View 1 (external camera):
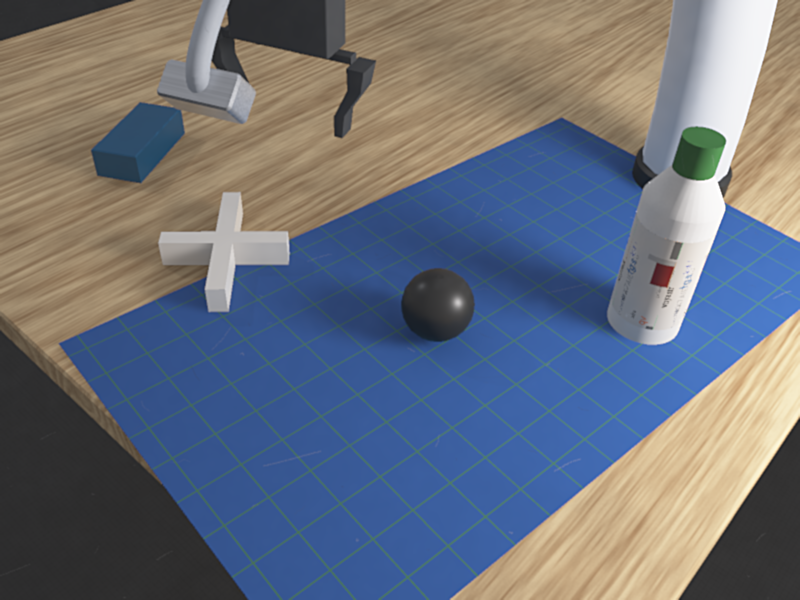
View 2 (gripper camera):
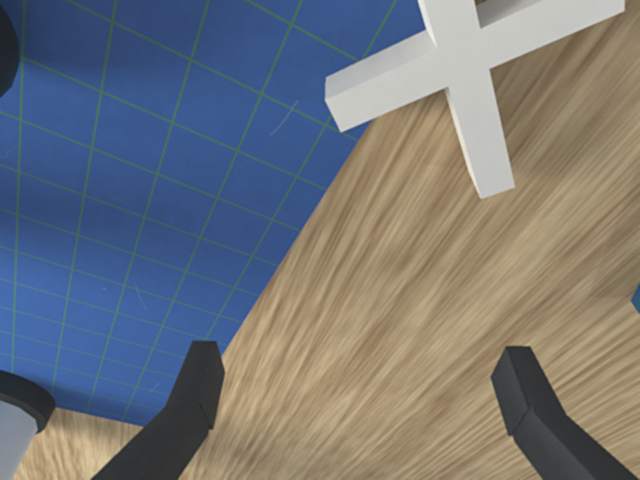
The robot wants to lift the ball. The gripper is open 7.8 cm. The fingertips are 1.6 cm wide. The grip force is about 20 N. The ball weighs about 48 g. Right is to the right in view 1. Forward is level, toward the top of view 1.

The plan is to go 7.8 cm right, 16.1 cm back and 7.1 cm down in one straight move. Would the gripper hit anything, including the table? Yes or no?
No
